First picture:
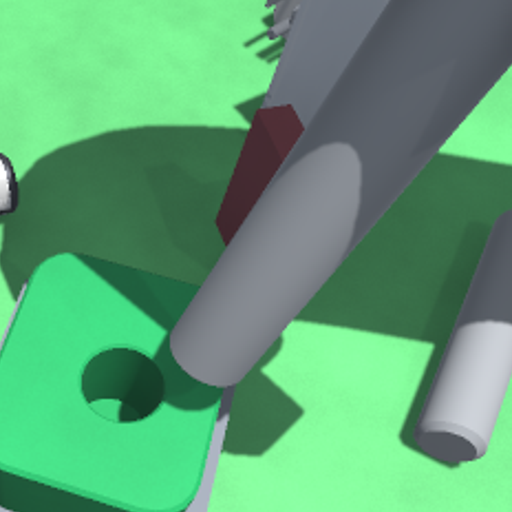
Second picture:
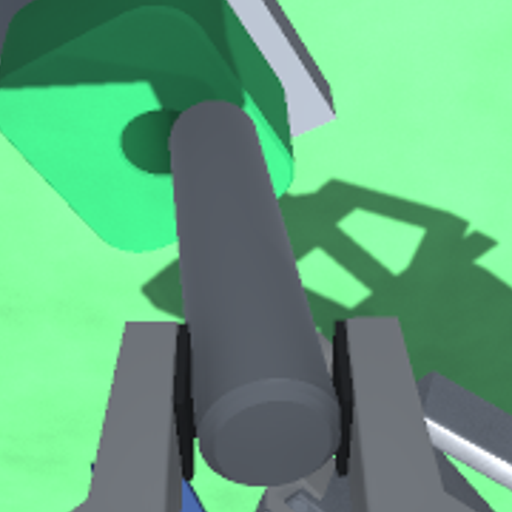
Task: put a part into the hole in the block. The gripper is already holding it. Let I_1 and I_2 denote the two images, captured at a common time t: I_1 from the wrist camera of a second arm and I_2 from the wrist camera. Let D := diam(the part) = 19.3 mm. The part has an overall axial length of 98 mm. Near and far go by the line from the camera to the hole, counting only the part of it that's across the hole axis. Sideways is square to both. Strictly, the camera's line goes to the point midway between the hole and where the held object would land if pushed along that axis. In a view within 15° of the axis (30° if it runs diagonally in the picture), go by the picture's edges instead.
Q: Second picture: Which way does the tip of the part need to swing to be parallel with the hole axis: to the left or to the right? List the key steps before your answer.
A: Tip at (213, 138)
50 mm back along its center line: (235, 256)
If it were straight, that would be at (220, 317)
The difference has a component of 13.9 px to the right
At about 5.68 px/mm, that's 13.9 / 5.68 = 2.4 mm
Its tail end leans asin(2.4 / 50) = 3° that way, so its tip points to the left
=> right

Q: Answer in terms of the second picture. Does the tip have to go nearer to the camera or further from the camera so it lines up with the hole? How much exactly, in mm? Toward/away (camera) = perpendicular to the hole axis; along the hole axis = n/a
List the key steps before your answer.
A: The second picture: tip at (213, 138), hole at (164, 145)
The first picture: tip at (204, 357), hole at (123, 382)
Let g be the gap along the axis, d the offset away from the second picture's camera, and s the offset to the right in the second picture
s ≈ 11.2 mm
In the second picture it looks -1.9 mm out along the axis: 0.65 g + 0.76 d - 0.03 s = -1.9
In the first picture it looks 10.6 mm out along the axis: 0.49 g - 0.74 d - 0.46 s = 10.6
Solving: g = 12.7 mm, d = -12.9 mm
=> further, 12.9 mm

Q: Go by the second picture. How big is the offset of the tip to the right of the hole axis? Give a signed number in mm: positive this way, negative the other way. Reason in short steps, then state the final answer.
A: Tip at (213, 138), hole at (164, 145)
Gap along the axis ≈ 12.6 mm
Pushed straight in, it lands at (212, 102)
Its miss has a component of 47.9 px to the right
Scale that way ≈ 4.27 px/mm
Offset = 47.9 / 4.27 = 11.2 mm
=> 11.2

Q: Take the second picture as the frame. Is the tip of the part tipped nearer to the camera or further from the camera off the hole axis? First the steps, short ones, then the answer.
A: If it were straight, the part would be seen about 40° from end-on
It's seen about 24° from end-on
Its tail end leans 40 - 24 = 16° nearer to the camera, so its tip points further from the camera
=> further
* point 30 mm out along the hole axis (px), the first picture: (142, 314)
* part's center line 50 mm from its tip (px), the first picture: (336, 182)
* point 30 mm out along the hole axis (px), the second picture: (162, 237)
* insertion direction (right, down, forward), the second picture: [-0.10, -0.65, 0.75]
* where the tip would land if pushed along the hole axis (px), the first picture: (192, 383)
